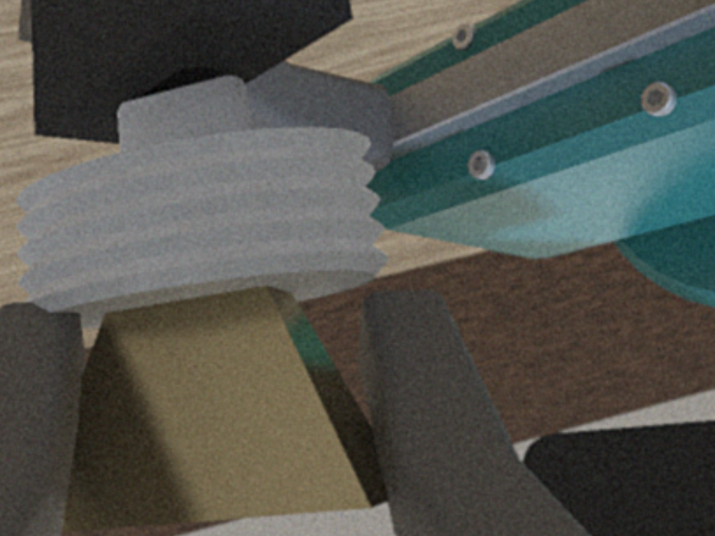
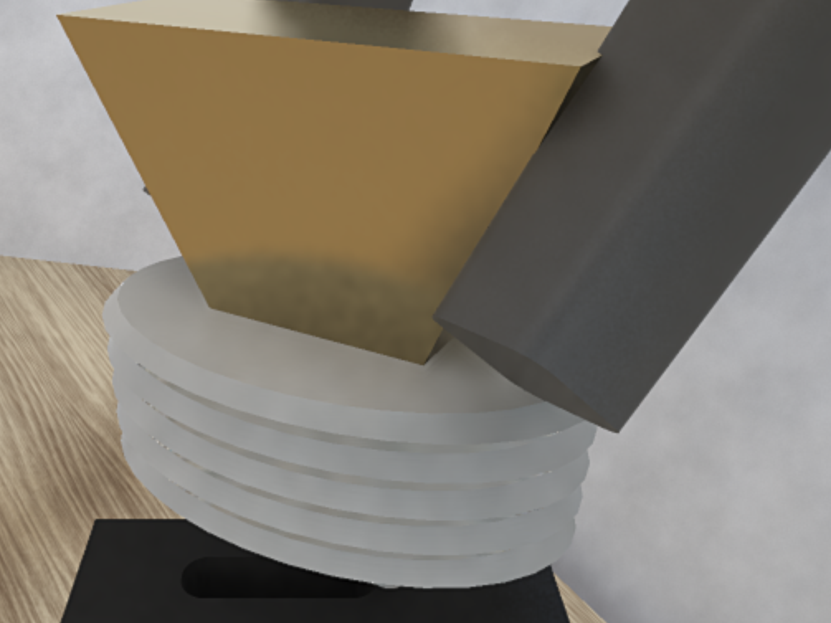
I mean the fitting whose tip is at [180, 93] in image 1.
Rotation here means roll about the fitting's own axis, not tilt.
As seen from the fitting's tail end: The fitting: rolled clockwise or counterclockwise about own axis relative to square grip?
counterclockwise

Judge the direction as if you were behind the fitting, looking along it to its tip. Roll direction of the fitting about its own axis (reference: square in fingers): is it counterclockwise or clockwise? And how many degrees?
25° counterclockwise

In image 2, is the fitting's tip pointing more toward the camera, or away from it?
away

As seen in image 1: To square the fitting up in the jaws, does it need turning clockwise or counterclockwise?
clockwise

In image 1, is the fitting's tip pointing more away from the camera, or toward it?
away
